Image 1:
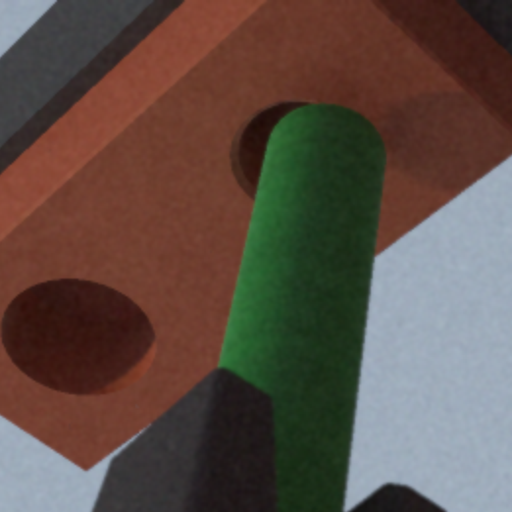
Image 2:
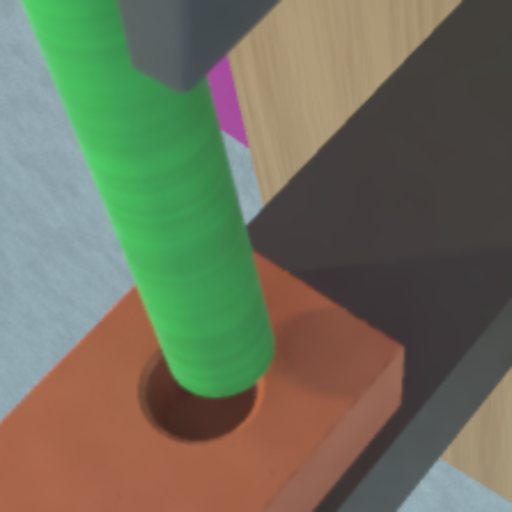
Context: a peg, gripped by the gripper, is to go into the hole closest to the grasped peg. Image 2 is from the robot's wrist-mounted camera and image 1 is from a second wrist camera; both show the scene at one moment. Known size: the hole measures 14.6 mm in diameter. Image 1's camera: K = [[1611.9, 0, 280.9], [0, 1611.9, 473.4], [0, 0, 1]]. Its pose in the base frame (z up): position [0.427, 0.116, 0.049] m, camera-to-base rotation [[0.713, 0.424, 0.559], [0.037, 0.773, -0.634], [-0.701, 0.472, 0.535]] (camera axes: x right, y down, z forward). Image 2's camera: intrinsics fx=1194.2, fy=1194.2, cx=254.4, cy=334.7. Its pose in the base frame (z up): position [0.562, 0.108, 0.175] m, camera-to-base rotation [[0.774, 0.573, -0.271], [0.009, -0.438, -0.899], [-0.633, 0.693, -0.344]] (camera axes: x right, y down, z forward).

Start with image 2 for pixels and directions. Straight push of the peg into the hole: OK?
Not yet. Swing the peg's back end 4 deg right and 4 deg toward the camera, pivoting on its leading end. Move the peg 3.5 mm left and 2.6 mm toward the camera. Then slide it straight in.
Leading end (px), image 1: (326,156)
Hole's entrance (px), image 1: (299,159)
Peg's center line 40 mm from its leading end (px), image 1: (288,378)
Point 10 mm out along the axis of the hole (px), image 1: (296,211)
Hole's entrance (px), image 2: (200,386)
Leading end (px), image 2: (221,349)
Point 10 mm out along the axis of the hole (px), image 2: (191,348)
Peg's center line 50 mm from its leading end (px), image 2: (126,62)
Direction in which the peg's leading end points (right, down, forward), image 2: [0.15, 0.54, 0.83]
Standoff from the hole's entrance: 3.6 mm
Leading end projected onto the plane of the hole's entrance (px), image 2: (224,363)
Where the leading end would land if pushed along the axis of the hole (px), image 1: (327,138)
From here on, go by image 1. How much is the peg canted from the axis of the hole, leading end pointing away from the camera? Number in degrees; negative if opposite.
3
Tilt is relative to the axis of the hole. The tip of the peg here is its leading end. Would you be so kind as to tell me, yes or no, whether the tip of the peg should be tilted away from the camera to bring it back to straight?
No
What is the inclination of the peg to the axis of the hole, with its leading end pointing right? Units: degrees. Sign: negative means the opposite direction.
4
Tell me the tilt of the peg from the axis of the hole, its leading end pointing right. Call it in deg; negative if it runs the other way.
4
